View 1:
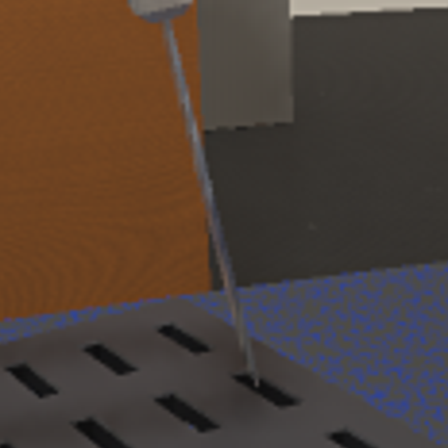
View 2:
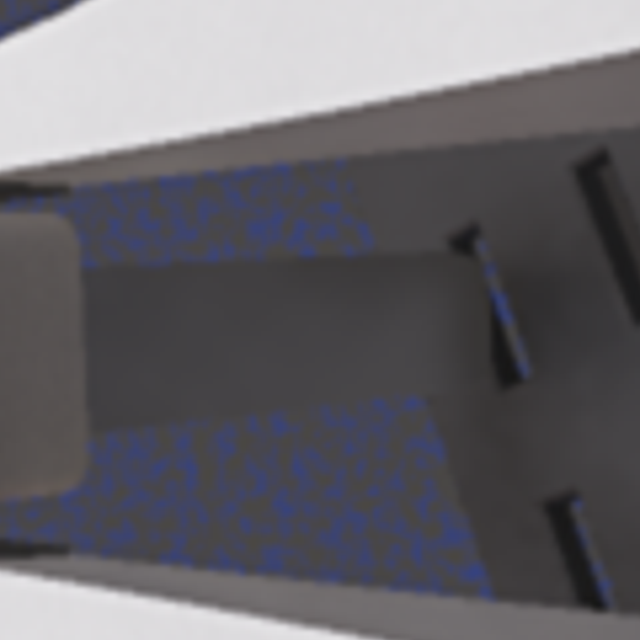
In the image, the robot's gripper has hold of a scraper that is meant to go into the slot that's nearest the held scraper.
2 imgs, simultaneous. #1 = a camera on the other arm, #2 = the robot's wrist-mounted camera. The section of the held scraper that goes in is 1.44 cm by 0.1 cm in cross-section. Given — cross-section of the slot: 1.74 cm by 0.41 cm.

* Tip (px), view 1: [252, 375]
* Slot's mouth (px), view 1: [265, 387]
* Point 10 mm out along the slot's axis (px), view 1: [263, 337]
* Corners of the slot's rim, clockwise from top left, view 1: [230, 374], [249, 369], [301, 401], [282, 407]
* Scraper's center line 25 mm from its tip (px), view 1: [220, 247]
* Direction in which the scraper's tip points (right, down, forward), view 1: [0.20, 0.88, 0.42]
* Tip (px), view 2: [487, 318]
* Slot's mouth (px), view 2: [485, 305]
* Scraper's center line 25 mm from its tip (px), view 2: [346, 329]
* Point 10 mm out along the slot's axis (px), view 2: [416, 304]
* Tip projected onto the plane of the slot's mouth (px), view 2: [502, 318]
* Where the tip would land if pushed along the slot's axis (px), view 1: [253, 385]

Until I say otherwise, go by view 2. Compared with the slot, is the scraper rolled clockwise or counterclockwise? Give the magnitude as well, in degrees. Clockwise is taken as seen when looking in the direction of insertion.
23° clockwise

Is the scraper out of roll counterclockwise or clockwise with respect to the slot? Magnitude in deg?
23° clockwise

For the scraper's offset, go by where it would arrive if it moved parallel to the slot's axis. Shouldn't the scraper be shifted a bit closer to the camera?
No

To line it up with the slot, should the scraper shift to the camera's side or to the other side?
the other side

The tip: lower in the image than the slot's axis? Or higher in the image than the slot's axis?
Lower

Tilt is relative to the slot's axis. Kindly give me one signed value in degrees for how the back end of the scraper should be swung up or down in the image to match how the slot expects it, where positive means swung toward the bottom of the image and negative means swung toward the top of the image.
-3°

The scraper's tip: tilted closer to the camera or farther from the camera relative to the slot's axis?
Farther

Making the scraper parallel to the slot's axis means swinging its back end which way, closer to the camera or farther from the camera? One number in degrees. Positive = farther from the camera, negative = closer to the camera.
10

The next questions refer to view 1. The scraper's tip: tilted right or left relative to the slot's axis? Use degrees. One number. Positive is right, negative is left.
11
